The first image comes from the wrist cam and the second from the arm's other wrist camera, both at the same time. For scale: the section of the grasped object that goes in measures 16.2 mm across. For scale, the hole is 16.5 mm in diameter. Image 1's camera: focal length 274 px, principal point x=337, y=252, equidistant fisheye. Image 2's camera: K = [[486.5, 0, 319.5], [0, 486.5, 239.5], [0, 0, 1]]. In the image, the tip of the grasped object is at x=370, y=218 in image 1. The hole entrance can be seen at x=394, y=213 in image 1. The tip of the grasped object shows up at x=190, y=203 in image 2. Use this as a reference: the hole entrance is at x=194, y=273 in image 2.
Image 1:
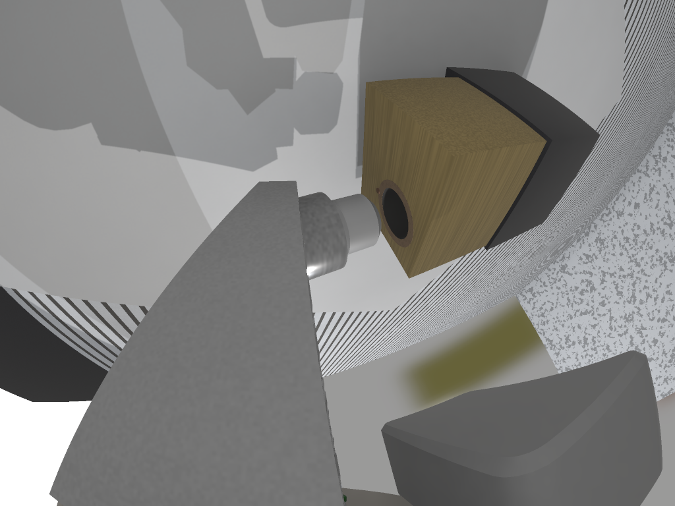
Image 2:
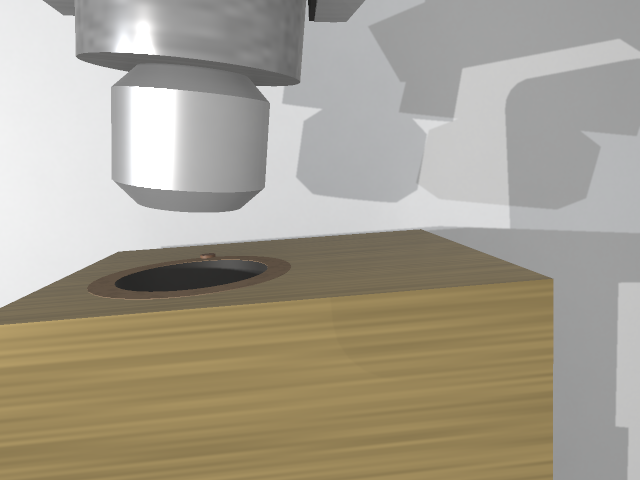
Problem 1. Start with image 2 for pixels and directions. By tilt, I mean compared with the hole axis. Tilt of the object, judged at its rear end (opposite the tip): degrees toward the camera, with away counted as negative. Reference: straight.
6°
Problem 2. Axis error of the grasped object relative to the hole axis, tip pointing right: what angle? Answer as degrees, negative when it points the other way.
-7
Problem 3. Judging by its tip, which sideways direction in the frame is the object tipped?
Left
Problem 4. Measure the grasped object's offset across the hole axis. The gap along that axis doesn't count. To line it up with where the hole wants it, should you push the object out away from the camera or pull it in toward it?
Pull in
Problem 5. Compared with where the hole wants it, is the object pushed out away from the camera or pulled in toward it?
Pushed out
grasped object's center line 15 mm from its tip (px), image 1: x=325, y=231
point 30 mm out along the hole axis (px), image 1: x=300, y=243
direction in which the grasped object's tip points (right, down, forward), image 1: [0.89, -0.30, 0.34]
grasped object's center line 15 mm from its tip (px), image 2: x=194, y=62
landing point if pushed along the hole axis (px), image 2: x=197, y=272
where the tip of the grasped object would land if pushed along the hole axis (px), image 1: x=393, y=211
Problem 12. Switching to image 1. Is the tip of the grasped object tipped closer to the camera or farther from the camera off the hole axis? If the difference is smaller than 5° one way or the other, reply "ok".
farther
